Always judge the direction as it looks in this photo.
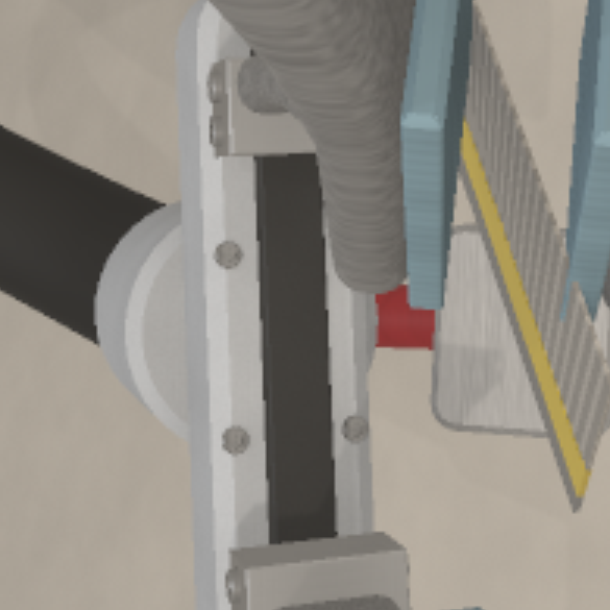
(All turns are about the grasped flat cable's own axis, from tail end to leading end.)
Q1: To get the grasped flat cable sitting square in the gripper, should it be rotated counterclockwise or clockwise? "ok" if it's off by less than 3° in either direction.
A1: clockwise

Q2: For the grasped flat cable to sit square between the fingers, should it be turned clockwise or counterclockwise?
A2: clockwise
